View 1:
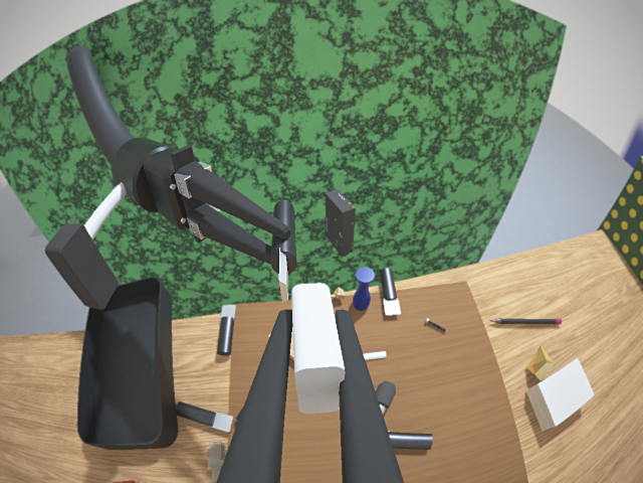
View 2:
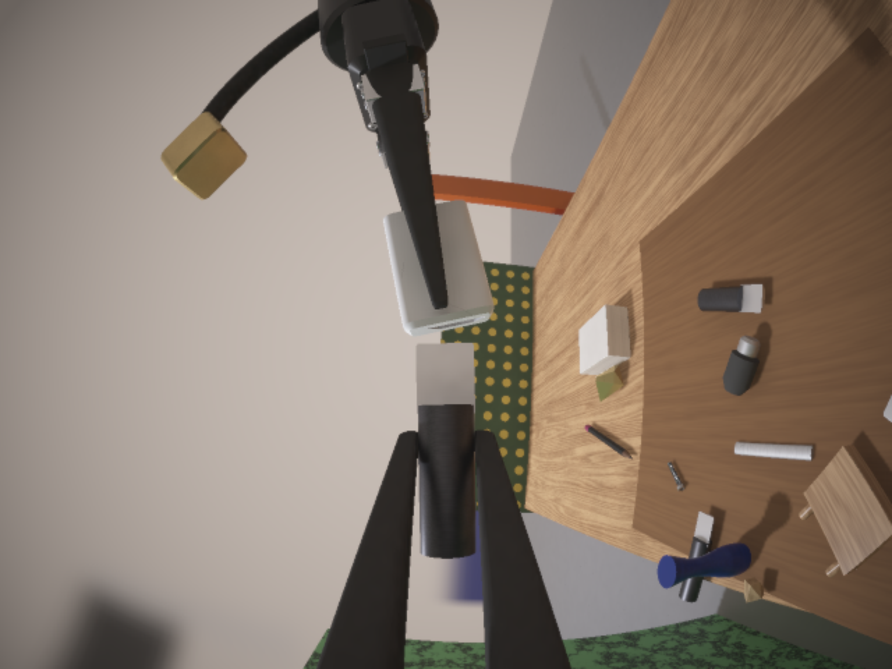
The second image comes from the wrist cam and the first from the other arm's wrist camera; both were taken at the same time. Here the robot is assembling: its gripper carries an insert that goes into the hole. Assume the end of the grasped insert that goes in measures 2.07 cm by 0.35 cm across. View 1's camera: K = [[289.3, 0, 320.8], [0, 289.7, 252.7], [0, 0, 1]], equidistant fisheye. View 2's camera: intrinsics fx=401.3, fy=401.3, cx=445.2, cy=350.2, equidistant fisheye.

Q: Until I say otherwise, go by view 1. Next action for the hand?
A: Swing the insert's tail end 11 degrees away from the camera, pivoting on its leading end. Shift the insert 14.3 mm right and 6.5 mm away from the camera. Then guide it straight in.
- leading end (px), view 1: [284, 292]
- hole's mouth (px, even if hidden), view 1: [311, 312]
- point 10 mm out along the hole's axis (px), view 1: [310, 300]
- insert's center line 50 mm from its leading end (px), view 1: [283, 234]
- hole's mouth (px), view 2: [456, 324]
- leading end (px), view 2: [444, 344]
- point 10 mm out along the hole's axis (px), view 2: [462, 347]
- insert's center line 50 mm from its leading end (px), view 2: [447, 482]
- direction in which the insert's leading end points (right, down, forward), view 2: [-0.02, -0.98, 0.18]
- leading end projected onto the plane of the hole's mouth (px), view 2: [439, 318]
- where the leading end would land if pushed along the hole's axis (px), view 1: [284, 304]
